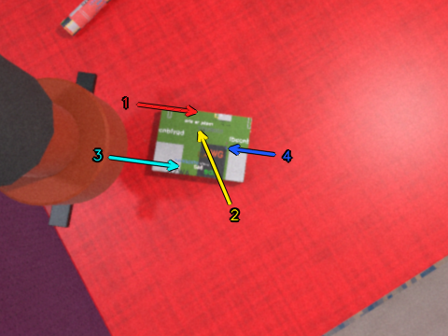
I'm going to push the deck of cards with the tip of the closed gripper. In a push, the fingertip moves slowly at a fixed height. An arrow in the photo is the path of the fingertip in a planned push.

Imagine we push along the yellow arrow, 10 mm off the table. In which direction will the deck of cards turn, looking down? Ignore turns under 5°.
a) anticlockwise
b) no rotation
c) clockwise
a
